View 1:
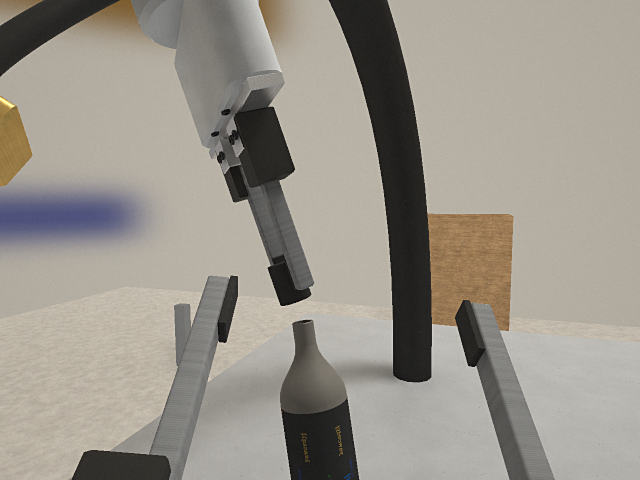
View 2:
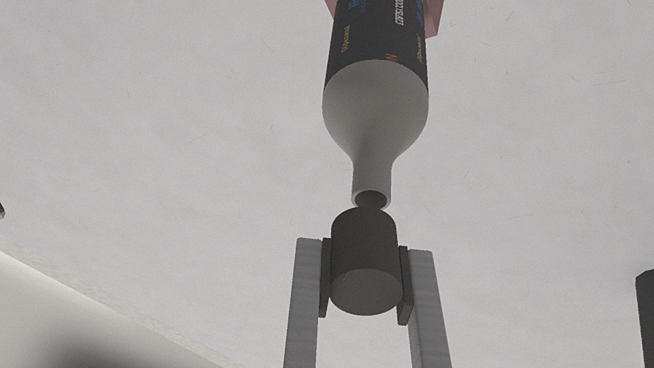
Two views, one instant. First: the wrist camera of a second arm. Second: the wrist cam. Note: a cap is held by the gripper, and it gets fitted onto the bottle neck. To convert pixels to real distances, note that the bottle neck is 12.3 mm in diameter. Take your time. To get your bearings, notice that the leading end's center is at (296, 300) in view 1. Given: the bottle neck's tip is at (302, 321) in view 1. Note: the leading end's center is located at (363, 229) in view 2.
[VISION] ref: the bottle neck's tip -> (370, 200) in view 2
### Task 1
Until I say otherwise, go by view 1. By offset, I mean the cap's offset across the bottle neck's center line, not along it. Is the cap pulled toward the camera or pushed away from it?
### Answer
pulled
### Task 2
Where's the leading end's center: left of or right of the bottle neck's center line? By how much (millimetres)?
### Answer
left, 1.9 mm
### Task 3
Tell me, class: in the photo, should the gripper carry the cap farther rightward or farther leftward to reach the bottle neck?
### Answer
It should carry it farther rightward.
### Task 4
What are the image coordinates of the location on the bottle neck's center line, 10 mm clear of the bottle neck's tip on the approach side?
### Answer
(300, 304)
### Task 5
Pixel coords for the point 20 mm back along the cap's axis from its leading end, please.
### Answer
(284, 266)
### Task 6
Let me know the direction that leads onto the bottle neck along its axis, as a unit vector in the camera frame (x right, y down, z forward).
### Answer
[0.14, 0.99, -0.01]
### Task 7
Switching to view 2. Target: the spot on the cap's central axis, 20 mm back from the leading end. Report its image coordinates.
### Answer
(365, 284)
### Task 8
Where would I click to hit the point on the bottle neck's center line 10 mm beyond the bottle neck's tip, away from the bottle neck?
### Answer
(369, 227)
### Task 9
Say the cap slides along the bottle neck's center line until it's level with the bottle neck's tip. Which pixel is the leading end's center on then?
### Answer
(365, 194)
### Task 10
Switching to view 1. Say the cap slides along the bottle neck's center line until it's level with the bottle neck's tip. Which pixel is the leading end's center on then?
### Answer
(299, 323)
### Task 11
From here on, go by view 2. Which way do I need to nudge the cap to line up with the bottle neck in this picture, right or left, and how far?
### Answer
Right, 1.8 mm
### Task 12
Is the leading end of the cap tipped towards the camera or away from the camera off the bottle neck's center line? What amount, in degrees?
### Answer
away, 10 deg
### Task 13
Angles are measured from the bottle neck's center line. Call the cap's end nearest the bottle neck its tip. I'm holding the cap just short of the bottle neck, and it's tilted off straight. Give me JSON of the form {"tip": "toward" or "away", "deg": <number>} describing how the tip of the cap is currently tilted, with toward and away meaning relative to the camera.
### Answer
{"tip": "away", "deg": 10}
